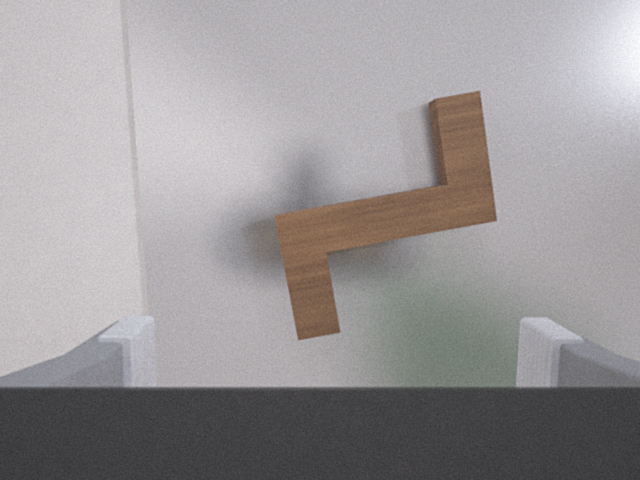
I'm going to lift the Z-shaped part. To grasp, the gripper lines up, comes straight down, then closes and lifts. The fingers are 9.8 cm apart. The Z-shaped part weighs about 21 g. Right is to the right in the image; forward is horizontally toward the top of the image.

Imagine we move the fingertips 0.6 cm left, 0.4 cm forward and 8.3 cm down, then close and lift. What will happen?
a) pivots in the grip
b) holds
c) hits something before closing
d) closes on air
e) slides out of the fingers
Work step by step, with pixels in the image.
Open fingertips: (198, 279) and (422, 281)
Their height above the table: 0.3 cm
Way in: clear.
The fingers overlap it by 0.9 cm from their tips.
Width at the pads: 2.2 cm
Once gripped, the pads press on it head-on.
Weight: about 21 g
Center of mass: (384, 217), 4.2 cm horizontally from the middle of where it's gripped
The pads can hold that.
Answer: b

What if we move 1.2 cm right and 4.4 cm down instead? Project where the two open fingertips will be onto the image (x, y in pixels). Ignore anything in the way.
(226, 312) and (497, 313)
